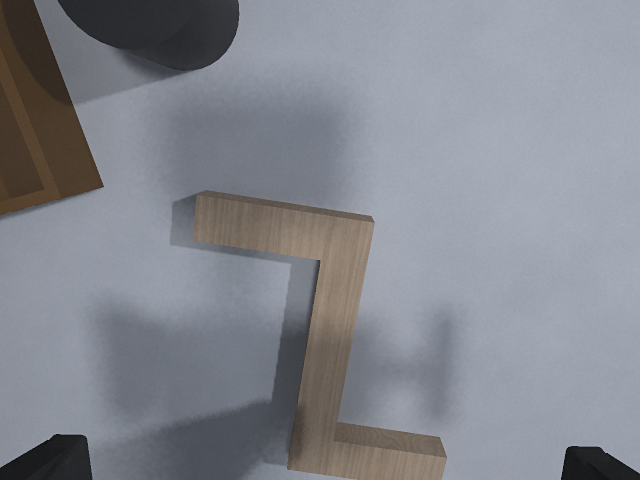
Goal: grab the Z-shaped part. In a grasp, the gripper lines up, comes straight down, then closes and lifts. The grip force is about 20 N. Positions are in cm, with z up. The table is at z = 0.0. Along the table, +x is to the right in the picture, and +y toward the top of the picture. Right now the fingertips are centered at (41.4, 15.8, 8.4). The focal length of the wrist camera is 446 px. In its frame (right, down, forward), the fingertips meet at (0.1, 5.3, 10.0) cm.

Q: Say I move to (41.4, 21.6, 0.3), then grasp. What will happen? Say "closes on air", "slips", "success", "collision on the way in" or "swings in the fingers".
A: slips

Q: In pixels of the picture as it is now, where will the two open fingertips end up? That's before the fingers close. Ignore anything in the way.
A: (185, 174) and (468, 178)

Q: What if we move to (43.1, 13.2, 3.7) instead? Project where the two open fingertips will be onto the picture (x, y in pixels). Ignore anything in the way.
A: (223, 431) and (529, 438)
